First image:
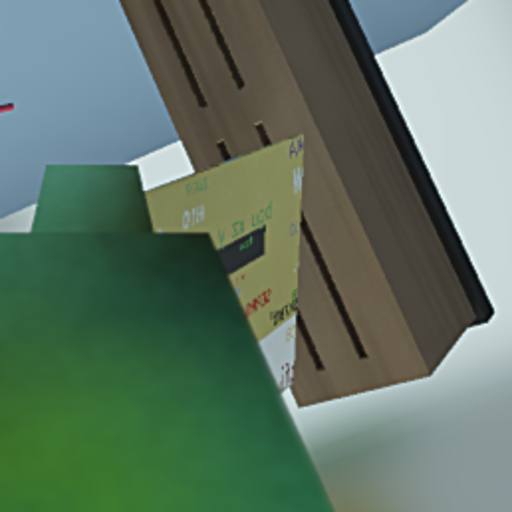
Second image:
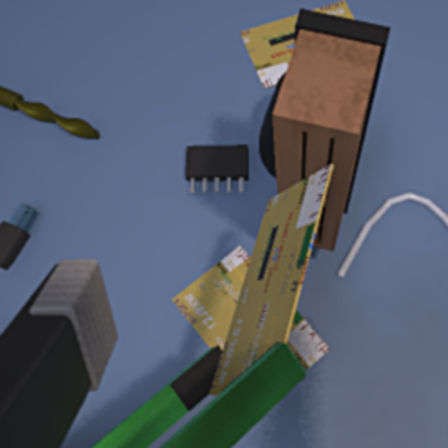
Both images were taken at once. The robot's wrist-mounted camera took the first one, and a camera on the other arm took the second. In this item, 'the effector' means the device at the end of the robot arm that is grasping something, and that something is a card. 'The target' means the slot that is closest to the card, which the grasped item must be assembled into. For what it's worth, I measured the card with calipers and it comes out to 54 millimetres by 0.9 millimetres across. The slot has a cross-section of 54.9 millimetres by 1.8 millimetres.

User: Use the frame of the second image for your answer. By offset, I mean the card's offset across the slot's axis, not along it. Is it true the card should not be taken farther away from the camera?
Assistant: No
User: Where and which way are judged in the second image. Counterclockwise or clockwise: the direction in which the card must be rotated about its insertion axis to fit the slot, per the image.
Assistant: counterclockwise
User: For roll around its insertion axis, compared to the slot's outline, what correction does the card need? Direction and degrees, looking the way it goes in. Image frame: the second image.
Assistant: Counterclockwise 29°
